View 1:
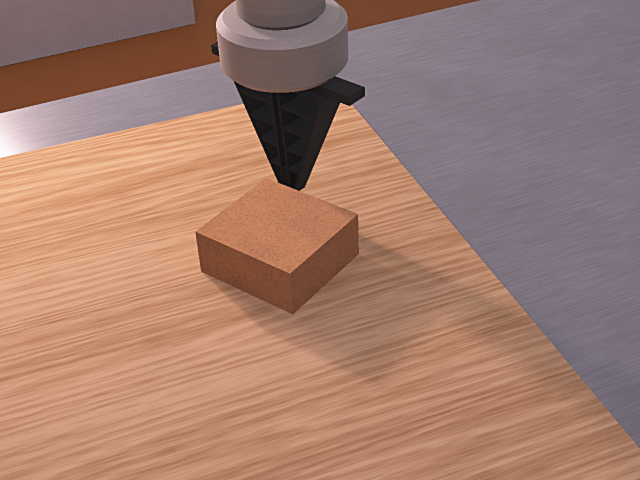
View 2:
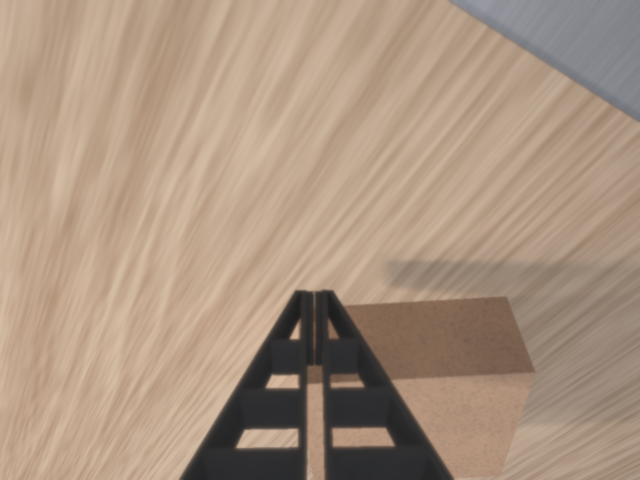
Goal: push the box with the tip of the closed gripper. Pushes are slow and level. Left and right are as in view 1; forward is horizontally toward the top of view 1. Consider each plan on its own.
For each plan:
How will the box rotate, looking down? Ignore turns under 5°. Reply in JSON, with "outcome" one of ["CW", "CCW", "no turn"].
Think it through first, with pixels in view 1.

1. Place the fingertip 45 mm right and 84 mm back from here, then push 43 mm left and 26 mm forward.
Center of mass: (278, 243)
Path: (376, 277) to (294, 249)
The line of the push goes through the center of mass.
That leaves almost no lever to turn it.
Answer: {"outcome": "no turn"}

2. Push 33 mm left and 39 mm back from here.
Center of mass: (278, 243)
Path: (293, 188) to (231, 230)
Looking along the push, its line passes 29 mm right of the center of mass.
Pushing on the right turns it counterclockwise.
Answer: {"outcome": "CCW"}
